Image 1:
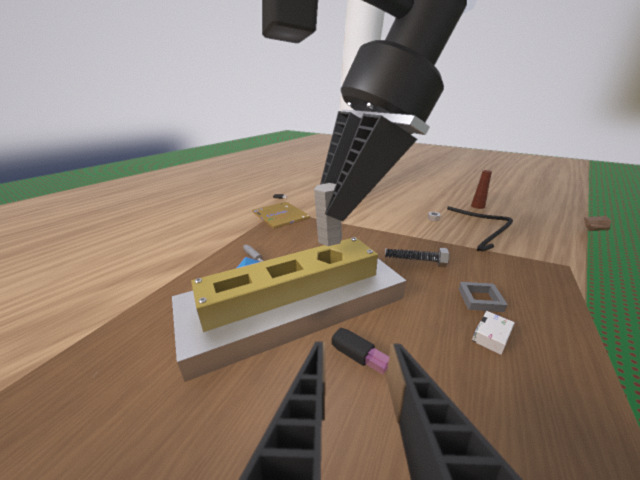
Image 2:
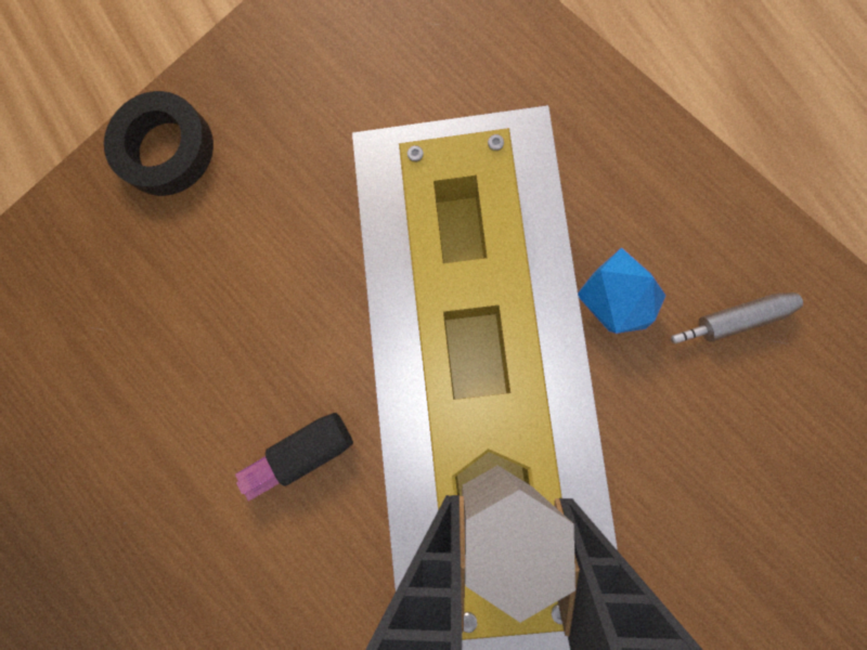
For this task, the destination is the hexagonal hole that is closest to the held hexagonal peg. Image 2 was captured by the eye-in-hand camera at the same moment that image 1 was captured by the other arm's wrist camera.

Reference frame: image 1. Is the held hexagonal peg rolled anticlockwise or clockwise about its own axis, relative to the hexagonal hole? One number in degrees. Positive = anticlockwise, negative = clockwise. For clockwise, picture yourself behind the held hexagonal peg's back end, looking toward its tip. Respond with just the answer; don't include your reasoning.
-8

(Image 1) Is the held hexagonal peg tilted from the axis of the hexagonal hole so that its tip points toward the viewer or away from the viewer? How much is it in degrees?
0 deg
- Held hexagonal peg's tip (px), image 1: (330, 240)
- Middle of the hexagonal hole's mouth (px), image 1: (330, 255)
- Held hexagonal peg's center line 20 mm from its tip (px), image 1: (329, 219)
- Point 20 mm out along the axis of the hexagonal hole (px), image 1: (330, 236)
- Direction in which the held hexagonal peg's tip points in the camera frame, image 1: [0.08, 0.87, 0.48]
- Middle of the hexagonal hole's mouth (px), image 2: (494, 495)
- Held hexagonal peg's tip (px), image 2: (497, 507)
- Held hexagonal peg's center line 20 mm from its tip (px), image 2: (504, 522)
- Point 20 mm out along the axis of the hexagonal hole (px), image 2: (498, 510)
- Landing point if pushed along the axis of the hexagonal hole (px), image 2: (494, 495)
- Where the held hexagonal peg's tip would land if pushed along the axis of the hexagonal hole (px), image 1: (330, 255)

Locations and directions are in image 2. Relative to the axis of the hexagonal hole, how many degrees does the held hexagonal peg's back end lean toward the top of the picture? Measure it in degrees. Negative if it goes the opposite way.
+3

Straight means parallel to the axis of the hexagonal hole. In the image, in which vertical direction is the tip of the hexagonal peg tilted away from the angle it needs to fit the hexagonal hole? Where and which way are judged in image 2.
Down
